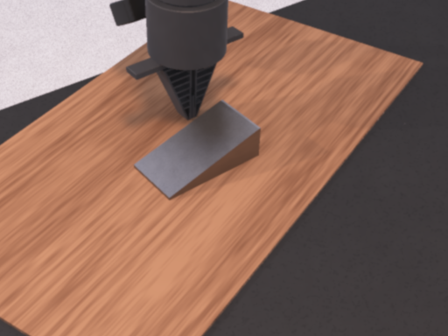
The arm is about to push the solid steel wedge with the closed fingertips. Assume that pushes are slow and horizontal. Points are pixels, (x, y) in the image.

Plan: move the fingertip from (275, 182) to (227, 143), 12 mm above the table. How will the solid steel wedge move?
It slides, and turns counterclockwise by about 10° (seen from above).
